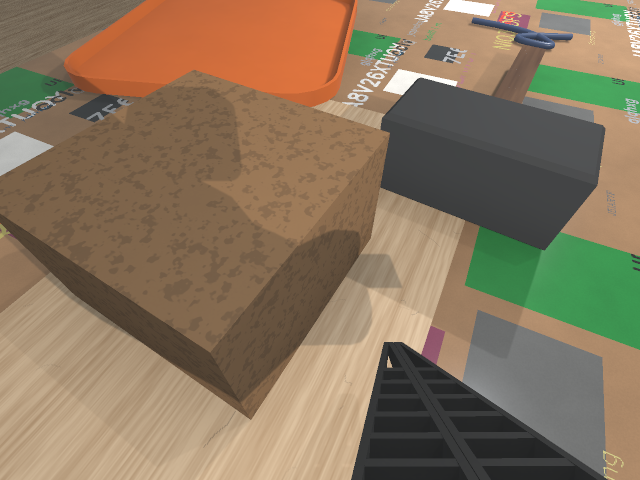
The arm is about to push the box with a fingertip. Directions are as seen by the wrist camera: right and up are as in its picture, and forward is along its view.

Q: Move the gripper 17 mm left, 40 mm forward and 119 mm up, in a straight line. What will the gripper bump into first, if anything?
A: The box
